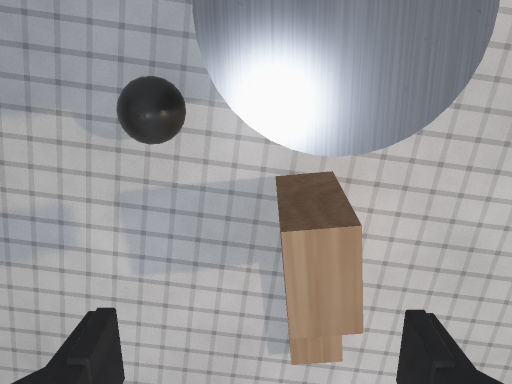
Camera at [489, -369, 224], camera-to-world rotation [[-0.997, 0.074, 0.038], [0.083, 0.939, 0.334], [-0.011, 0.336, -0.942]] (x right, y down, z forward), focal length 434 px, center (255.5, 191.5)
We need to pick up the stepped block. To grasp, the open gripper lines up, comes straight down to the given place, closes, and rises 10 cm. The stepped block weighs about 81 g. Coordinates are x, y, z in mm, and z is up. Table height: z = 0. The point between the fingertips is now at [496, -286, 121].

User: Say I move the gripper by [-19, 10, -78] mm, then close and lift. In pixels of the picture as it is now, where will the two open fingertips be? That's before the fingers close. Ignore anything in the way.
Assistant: [217, 246] and [389, 247]

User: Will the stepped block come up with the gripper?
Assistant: Yes
